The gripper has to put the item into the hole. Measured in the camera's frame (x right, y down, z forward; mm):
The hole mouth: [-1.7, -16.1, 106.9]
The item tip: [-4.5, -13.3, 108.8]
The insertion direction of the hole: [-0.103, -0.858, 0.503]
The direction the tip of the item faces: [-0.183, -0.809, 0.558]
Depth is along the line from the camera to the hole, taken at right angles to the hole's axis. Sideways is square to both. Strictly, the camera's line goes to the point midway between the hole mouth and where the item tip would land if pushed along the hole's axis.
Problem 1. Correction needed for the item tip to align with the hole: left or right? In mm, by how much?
Right, 3 mm
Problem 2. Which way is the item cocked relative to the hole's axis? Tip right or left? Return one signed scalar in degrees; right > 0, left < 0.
-4.8
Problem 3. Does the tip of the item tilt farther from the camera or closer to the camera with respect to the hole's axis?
Farther
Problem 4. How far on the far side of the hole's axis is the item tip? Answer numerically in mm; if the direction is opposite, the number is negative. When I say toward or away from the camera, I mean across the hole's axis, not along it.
3
